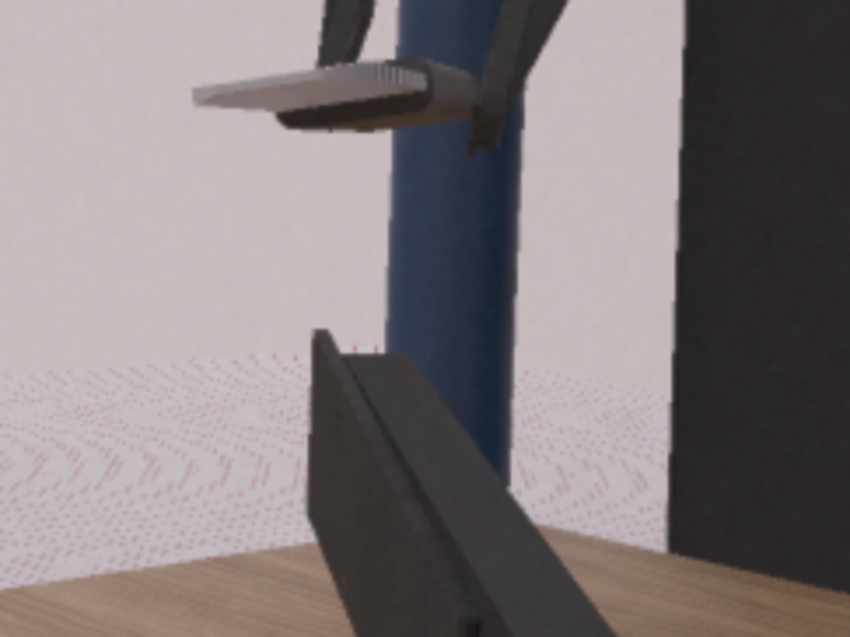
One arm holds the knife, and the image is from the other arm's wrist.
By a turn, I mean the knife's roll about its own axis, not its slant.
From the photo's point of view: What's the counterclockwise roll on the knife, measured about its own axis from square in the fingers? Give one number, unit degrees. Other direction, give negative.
19
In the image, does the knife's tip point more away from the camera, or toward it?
toward
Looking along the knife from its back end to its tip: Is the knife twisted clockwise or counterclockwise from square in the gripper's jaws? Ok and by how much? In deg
clockwise, 19 deg
